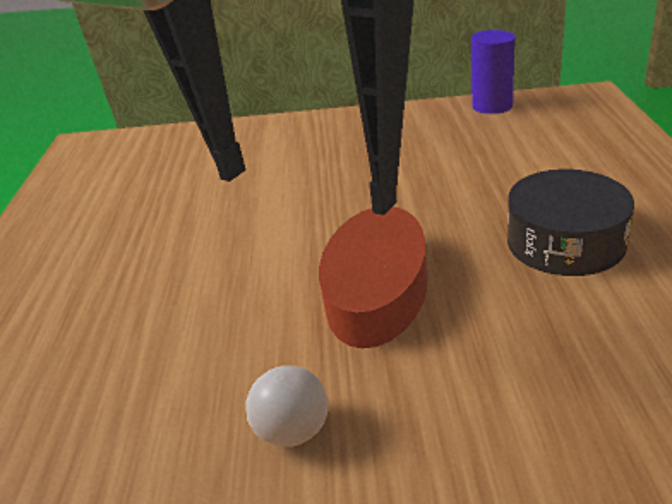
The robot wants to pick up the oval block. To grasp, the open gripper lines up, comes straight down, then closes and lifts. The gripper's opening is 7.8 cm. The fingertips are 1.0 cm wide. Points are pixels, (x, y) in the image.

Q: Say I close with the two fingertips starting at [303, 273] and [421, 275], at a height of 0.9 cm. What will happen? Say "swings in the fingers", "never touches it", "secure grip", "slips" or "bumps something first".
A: bumps something first
